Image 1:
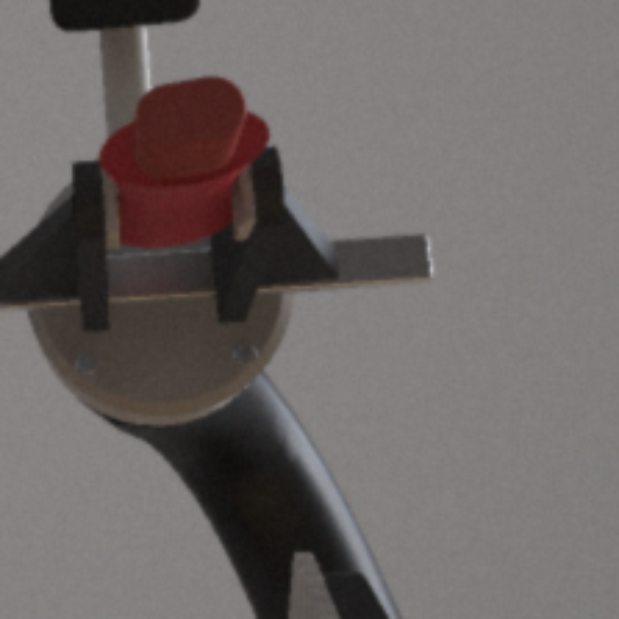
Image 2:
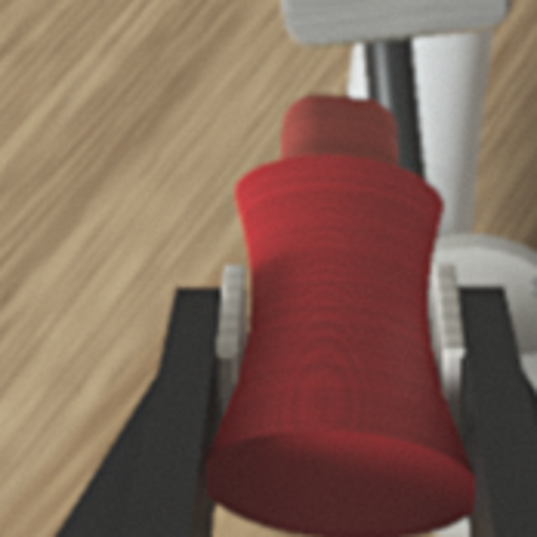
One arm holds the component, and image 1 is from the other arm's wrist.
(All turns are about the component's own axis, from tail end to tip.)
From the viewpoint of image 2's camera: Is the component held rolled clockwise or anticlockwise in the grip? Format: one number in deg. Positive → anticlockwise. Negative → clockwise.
-6
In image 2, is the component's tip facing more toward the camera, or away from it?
away
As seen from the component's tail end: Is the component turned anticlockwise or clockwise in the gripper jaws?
clockwise
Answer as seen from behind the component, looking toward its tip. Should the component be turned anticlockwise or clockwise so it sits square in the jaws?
anticlockwise
